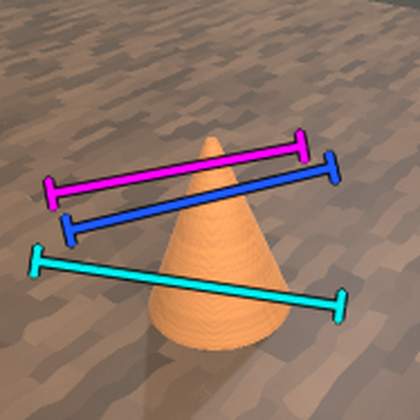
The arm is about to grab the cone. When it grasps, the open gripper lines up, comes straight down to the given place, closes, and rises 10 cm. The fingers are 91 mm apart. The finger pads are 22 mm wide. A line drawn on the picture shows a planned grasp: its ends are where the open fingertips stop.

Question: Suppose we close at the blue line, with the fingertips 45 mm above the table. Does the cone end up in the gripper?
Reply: Yes
